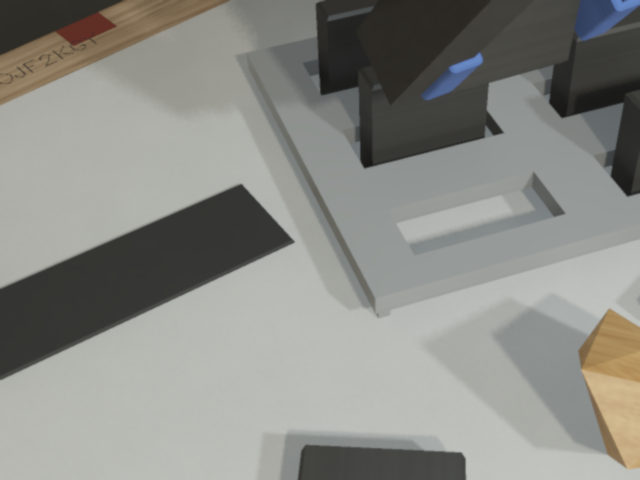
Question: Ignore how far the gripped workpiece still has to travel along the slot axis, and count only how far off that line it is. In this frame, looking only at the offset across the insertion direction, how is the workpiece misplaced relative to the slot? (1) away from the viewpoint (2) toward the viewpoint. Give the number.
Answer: 1

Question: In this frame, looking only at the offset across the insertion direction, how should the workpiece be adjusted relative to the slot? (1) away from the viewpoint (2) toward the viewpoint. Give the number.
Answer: 2

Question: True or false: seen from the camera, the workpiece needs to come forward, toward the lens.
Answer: True

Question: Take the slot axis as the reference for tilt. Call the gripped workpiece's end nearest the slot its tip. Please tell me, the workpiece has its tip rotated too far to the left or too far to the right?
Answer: Too far to the left.

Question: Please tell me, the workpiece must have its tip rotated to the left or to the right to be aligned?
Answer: To the right.

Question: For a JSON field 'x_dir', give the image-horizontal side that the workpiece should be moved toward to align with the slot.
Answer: left

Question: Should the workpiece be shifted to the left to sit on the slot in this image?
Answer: Yes

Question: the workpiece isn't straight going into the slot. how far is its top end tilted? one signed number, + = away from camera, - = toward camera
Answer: +5°

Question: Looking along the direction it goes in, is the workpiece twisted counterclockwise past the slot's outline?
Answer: Yes.

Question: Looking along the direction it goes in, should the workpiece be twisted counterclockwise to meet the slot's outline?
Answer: No.
